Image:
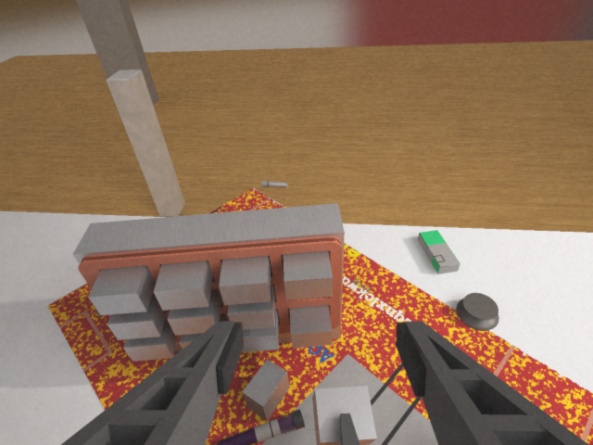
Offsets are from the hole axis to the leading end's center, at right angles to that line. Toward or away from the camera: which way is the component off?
Away from the camera
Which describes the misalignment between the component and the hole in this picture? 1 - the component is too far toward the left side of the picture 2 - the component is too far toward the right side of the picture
2
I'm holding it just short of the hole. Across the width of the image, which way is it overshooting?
To the right.
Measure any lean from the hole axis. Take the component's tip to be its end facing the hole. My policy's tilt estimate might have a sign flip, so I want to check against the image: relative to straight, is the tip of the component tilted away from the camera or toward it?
The tip is tilted toward the camera.
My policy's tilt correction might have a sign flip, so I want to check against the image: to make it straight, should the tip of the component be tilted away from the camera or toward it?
The tip should be tilted away from the camera.
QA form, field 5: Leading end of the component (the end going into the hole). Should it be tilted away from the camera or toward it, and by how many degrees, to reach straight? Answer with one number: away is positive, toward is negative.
10°
